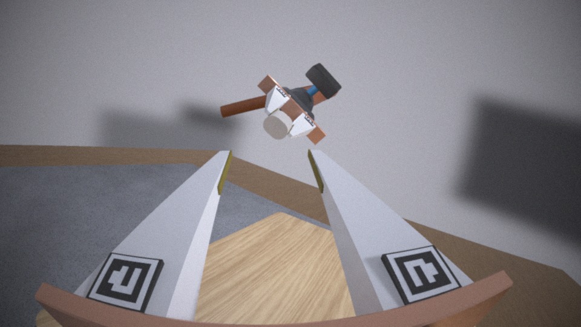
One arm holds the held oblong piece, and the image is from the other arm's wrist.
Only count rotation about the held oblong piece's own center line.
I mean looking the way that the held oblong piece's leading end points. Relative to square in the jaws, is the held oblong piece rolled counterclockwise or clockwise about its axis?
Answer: clockwise
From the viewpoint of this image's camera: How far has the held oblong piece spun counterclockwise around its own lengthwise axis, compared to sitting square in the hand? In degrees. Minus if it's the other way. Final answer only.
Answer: 3.9
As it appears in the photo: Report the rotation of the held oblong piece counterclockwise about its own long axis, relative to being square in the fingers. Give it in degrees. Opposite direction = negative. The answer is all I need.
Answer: 3.9
